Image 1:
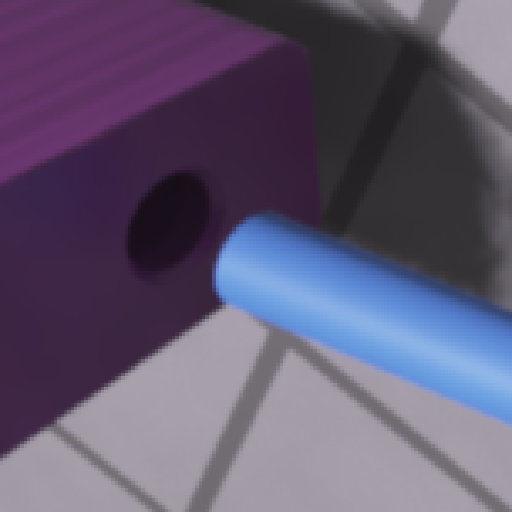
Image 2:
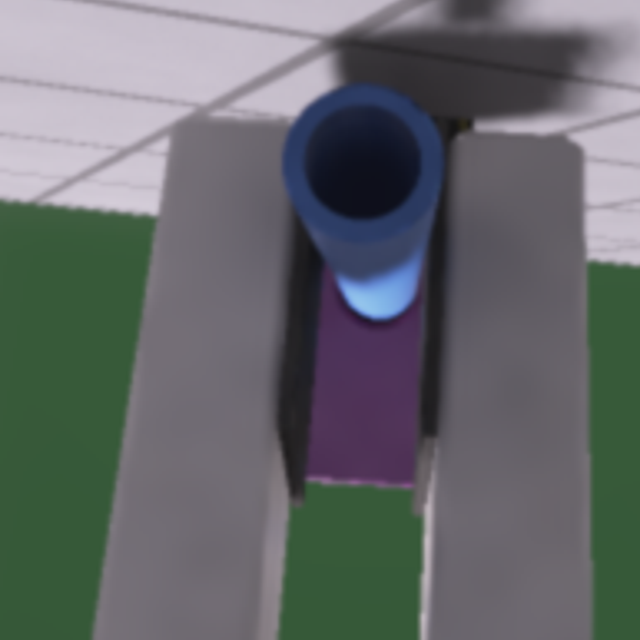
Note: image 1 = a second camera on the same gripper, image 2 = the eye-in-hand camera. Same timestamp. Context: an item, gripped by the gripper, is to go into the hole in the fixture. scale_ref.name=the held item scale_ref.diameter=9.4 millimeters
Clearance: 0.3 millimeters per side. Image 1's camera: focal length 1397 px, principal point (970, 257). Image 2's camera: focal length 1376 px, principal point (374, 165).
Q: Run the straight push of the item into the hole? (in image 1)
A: Yes. It's lined up and straight, so push it straight in.

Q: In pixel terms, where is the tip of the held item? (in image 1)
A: (254, 259)

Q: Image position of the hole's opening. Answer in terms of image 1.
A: (177, 226)

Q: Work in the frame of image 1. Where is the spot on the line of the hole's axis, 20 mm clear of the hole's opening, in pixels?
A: (355, 301)

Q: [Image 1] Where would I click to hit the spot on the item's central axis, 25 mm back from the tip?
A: (483, 355)

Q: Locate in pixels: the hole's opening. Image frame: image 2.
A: (378, 285)

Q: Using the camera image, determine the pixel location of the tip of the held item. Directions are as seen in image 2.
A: (380, 279)

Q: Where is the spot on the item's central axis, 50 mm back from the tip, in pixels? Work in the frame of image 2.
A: (374, 238)

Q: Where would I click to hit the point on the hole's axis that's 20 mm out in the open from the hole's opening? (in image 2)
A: (377, 273)

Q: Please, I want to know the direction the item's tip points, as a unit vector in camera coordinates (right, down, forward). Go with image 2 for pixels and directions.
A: [0.01, 0.15, 0.99]

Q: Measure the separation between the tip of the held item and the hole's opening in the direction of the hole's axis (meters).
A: 0.009 m

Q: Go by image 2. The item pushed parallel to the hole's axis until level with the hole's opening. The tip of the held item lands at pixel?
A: (380, 284)

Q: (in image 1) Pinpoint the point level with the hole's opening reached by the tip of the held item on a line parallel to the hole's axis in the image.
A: (179, 227)

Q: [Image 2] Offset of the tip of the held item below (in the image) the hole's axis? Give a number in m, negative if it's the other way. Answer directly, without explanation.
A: 0.000
